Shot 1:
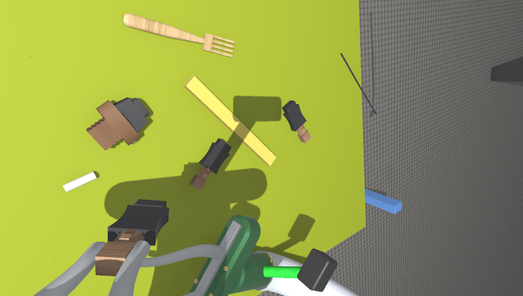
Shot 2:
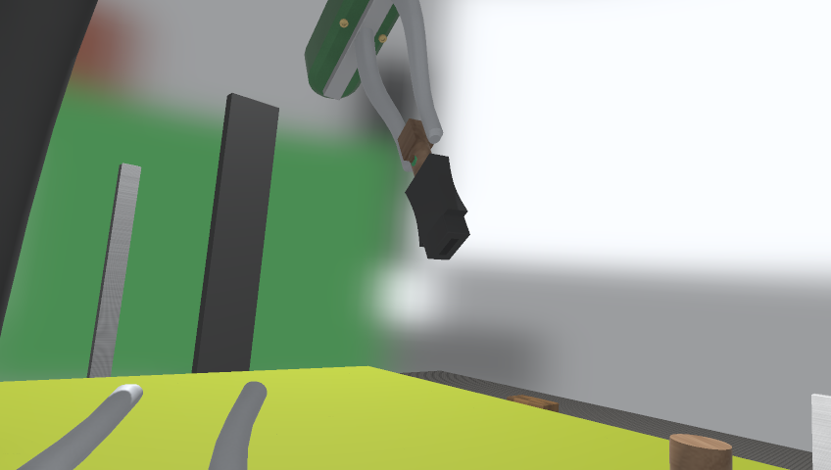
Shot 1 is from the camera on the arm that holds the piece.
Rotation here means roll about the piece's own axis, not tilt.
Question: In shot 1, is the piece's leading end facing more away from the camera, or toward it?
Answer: Away

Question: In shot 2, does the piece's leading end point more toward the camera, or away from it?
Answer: Toward

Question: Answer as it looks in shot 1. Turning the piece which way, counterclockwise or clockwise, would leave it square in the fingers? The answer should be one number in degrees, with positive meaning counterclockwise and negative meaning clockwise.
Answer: 6
